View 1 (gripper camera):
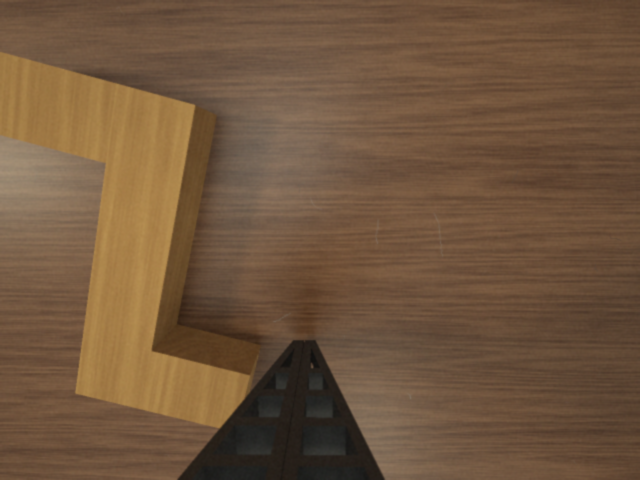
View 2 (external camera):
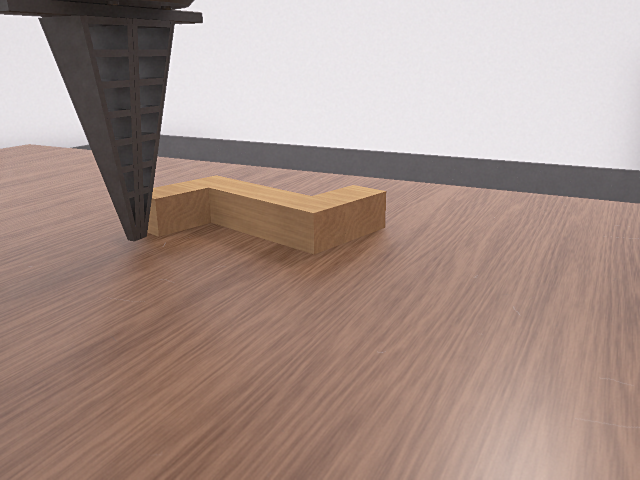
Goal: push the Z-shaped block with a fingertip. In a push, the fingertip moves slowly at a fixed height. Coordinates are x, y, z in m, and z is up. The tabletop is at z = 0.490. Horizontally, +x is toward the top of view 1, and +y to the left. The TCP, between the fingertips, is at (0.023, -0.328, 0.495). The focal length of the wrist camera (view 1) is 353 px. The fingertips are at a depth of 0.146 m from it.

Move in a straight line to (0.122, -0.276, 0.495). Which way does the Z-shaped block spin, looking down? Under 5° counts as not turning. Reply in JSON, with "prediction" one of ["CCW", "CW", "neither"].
{"prediction": "CCW"}

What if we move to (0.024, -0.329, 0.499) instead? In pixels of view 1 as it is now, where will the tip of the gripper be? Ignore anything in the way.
(308, 348)
